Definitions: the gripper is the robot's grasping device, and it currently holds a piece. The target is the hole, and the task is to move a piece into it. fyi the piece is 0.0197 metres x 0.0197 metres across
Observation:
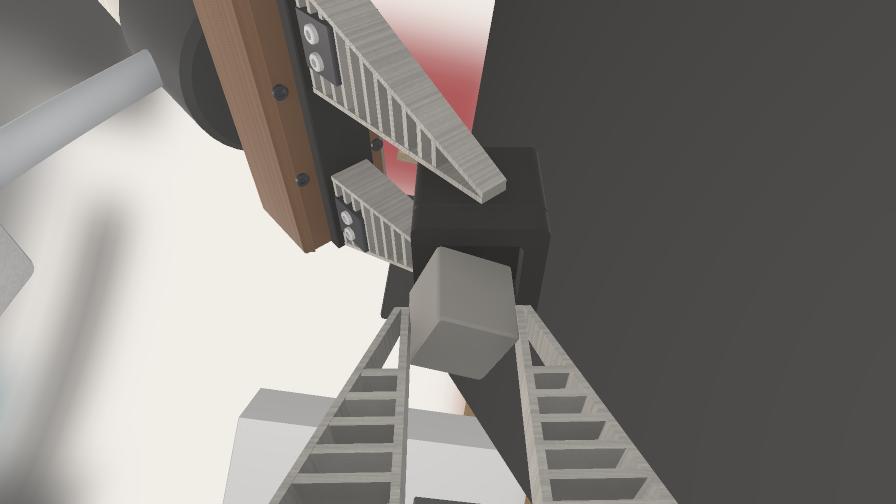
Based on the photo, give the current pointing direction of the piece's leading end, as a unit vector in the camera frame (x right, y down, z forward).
[-0.01, -0.73, 0.69]
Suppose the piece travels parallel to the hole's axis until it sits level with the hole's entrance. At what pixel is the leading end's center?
(459, 275)
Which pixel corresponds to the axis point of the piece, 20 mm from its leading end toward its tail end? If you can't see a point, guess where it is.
(461, 347)
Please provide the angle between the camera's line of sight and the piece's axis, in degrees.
49°
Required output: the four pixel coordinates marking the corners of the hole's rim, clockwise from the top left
(435, 245), (524, 246), (516, 302), (437, 301)
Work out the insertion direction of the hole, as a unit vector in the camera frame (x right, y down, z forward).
[0.02, -0.72, 0.69]
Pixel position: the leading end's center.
(459, 279)
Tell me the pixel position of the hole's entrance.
(478, 275)
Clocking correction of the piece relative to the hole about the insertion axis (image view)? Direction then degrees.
CCW 24 deg
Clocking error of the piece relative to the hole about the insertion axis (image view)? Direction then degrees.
CW 24 deg
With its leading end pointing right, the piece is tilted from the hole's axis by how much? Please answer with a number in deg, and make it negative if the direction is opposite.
-2
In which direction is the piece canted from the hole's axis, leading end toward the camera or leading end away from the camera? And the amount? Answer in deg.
0°
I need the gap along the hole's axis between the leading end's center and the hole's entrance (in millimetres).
1.3 mm
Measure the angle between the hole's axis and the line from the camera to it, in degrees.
49°
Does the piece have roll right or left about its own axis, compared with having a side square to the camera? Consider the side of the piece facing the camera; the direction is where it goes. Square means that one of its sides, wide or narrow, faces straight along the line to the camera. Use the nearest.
right
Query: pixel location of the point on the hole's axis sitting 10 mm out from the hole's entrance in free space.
(479, 306)
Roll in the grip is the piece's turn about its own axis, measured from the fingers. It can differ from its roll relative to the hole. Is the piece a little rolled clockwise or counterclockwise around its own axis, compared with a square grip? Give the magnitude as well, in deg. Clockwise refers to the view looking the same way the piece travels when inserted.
clockwise, 24°
